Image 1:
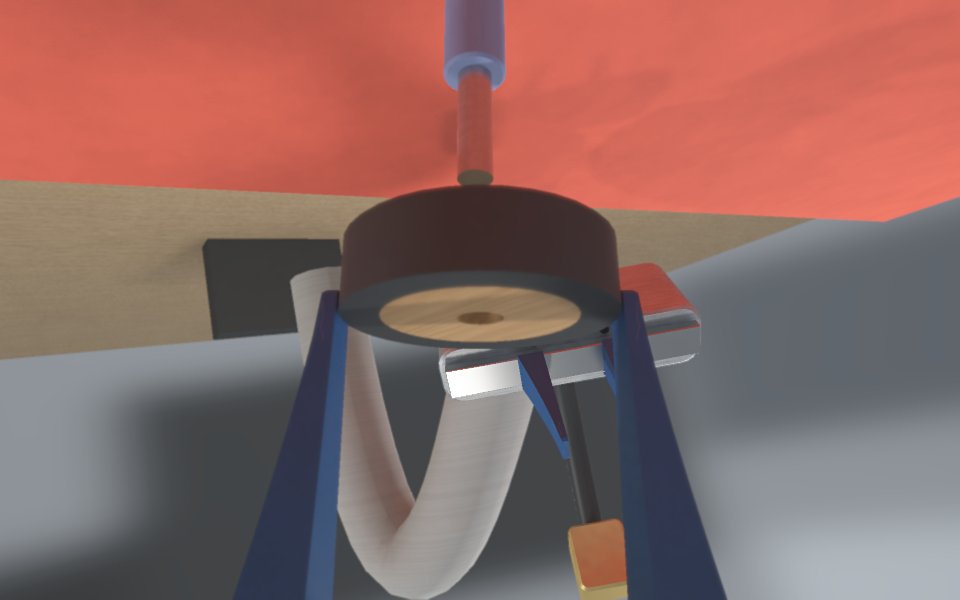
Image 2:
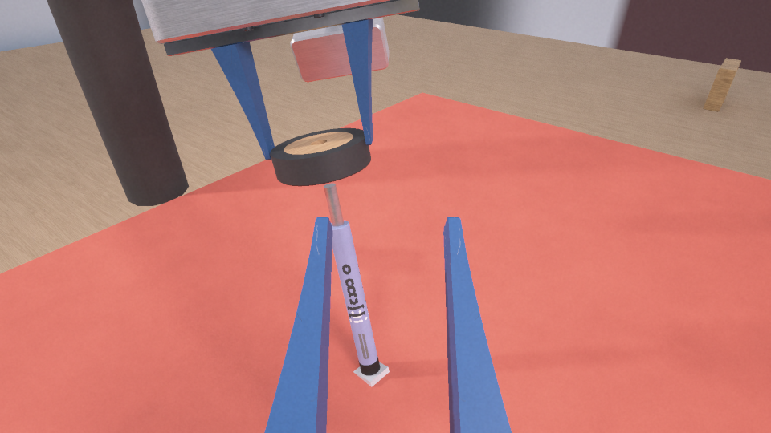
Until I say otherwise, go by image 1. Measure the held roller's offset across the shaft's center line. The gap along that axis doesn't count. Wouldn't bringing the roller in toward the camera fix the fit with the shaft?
Yes

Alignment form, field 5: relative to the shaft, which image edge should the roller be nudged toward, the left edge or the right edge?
Left edge

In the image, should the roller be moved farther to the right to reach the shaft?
No

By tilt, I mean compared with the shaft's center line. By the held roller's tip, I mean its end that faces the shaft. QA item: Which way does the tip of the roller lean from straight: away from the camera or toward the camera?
The tip leans 2.1° toward the camera.
